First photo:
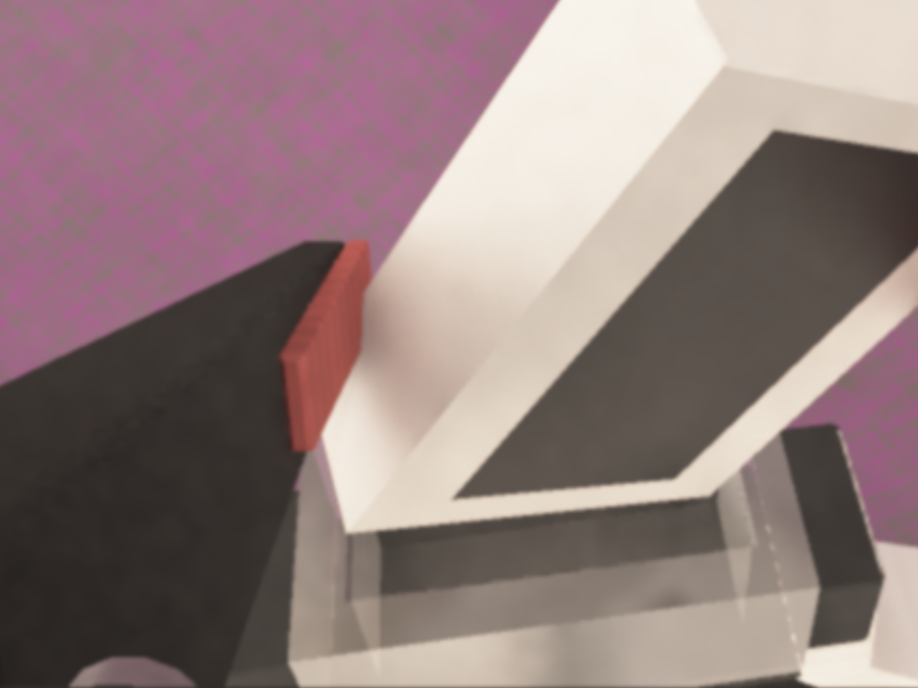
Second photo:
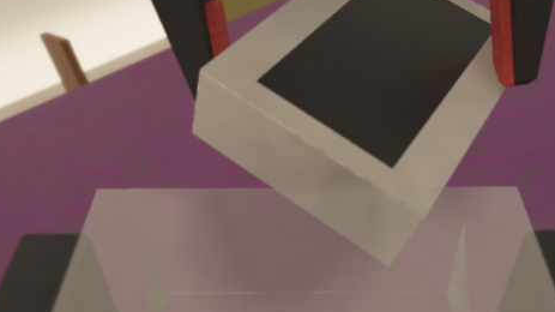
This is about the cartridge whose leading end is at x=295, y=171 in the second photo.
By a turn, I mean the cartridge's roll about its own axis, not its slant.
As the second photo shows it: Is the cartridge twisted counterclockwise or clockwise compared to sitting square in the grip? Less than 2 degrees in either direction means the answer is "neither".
Clockwise
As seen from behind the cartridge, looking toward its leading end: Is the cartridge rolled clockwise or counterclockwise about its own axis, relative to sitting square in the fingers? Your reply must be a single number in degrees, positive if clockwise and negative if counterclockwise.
-25
